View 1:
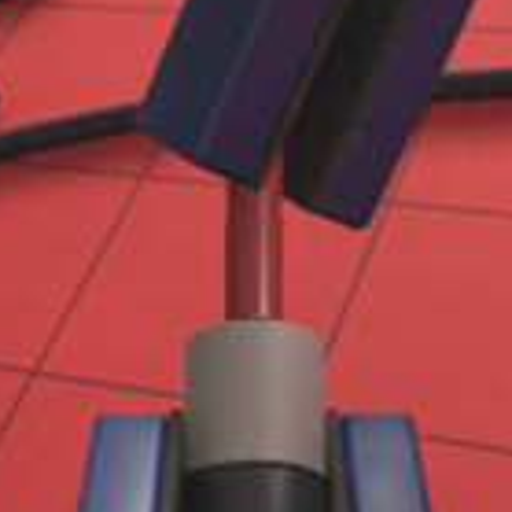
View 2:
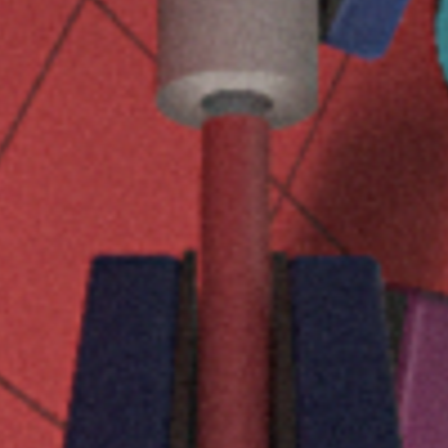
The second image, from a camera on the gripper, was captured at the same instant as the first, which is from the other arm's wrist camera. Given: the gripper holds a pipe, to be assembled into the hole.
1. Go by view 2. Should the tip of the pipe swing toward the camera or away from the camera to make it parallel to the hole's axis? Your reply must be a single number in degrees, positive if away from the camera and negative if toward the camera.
0
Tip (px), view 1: (254, 329)
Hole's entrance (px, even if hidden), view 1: (254, 349)
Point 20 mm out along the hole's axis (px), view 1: (254, 195)
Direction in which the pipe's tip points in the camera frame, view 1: [0.00, 0.92, -0.40]
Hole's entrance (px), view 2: (236, 103)
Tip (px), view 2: (236, 127)
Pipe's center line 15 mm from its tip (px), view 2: (234, 277)
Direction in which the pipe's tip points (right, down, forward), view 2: [0.01, -0.95, 0.32]
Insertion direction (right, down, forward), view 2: [0.01, -0.95, 0.32]
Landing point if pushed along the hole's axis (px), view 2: (236, 103)
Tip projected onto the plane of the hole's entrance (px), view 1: (254, 349)
